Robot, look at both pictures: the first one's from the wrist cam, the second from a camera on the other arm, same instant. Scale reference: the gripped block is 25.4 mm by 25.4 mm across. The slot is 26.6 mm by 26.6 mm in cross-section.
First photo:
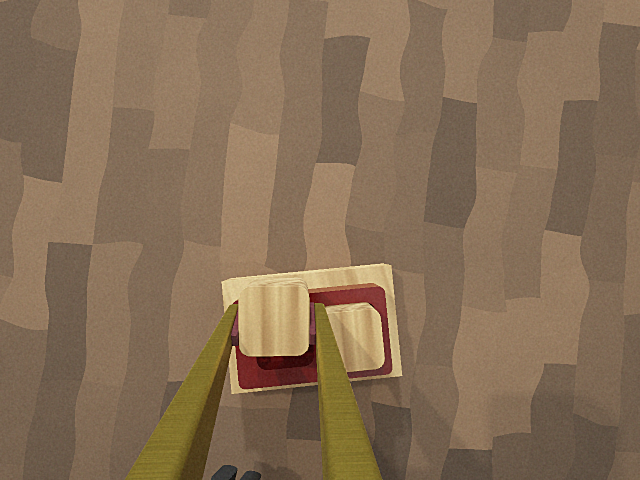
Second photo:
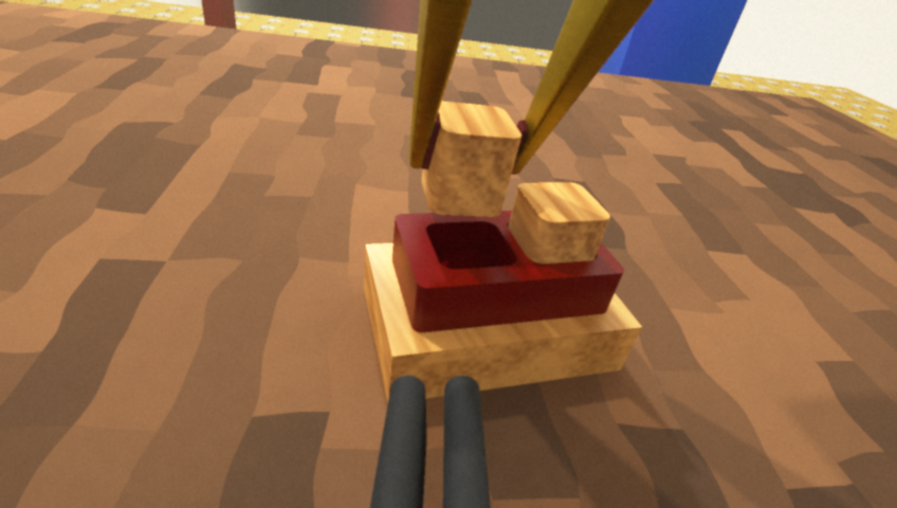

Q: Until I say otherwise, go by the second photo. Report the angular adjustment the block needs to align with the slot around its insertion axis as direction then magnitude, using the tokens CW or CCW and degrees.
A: CCW 5.4

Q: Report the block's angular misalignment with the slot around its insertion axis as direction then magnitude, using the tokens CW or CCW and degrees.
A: CW 5.4

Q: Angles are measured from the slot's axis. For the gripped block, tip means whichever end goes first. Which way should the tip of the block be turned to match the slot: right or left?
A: Right

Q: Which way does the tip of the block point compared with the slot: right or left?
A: Left

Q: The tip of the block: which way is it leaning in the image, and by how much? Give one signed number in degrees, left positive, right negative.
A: 1.9°

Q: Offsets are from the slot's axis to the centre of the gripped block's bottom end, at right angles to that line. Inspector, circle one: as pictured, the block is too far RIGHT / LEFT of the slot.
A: Left

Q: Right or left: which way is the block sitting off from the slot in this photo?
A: left

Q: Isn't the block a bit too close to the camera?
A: No
